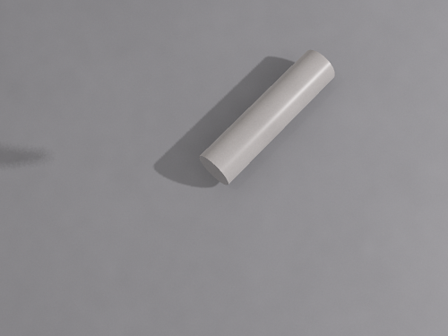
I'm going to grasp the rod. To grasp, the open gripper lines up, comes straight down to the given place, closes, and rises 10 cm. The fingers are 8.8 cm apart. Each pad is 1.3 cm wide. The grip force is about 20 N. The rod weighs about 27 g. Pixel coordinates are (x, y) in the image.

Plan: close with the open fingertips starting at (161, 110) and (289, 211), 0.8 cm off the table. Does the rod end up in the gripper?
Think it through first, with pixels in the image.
Way in: clear.
The fingers overlap it by 1.3 cm from their tips.
Width at the pads: 2.1 cm
Once gripped, the pads press on it head-on.
Weight: about 27 g
Center of mass: (268, 115), 3.4 cm horizontally from the middle of where it's gripped
The pads can hold that.
Answer: Yes.
